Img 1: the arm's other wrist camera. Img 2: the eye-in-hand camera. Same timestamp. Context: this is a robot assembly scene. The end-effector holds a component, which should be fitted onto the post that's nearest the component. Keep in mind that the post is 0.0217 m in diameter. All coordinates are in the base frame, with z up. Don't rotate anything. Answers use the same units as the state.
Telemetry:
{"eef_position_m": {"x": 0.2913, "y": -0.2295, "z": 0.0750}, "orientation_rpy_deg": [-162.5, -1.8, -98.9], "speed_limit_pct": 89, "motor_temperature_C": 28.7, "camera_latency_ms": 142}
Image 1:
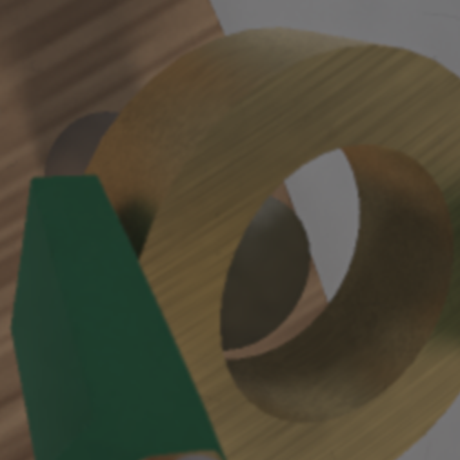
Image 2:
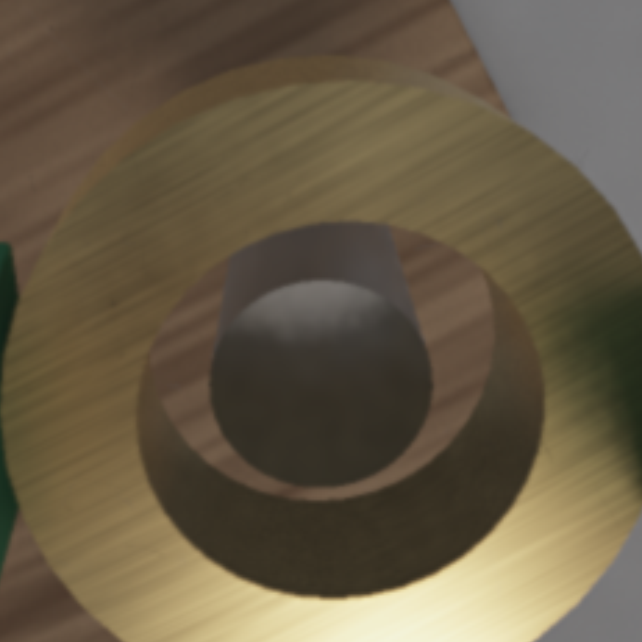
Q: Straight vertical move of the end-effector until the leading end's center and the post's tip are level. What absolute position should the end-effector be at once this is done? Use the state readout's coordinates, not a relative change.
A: {"x": 0.2913, "y": -0.2295, "z": 0.0714}
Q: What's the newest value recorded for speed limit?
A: 89%
